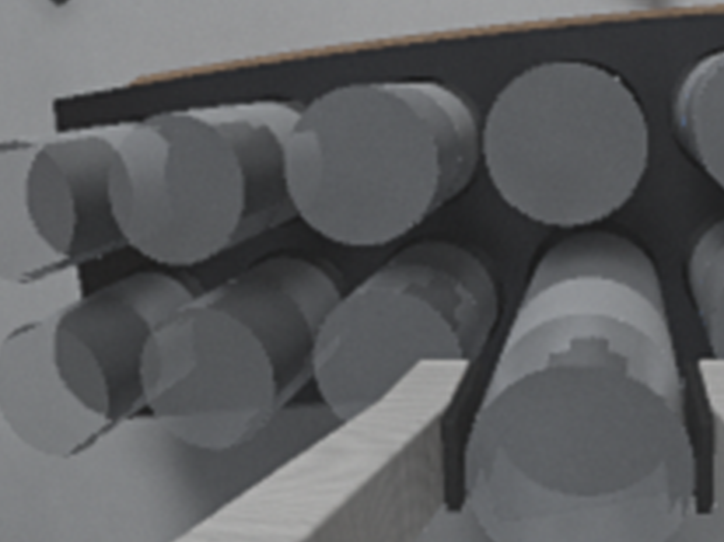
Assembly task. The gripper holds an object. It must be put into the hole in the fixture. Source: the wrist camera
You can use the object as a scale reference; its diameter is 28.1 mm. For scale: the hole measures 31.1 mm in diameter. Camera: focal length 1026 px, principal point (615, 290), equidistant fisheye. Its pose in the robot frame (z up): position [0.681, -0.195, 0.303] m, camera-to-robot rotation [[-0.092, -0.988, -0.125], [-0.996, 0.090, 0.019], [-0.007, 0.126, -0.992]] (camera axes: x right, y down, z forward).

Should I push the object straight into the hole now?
Yes. It's lined up and straight, so slide it straight in.

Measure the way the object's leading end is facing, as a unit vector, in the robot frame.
[0.08, 0.00, -1.00]

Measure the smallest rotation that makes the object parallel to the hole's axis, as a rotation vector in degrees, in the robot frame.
[0, 0, 0]

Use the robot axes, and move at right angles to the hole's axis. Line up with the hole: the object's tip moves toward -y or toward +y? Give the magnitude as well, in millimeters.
+y, 0.9 mm

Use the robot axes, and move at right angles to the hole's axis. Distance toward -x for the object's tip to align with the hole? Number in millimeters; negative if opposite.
0.2

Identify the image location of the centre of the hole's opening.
(593, 283)

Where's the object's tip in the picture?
(595, 294)

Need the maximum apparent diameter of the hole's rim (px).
134 px

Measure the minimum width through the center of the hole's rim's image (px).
130 px

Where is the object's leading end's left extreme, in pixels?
(538, 294)

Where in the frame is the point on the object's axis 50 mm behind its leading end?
(590, 355)

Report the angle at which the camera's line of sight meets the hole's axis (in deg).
12°

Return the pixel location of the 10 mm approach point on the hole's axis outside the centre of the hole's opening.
(592, 292)

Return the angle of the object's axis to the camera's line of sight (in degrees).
12°

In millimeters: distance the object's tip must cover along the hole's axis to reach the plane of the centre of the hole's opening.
Can't tell exactly from nearly end-on: about 10 to 34 mm. A side view would settle it.

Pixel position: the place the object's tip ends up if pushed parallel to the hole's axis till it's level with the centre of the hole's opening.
(596, 282)
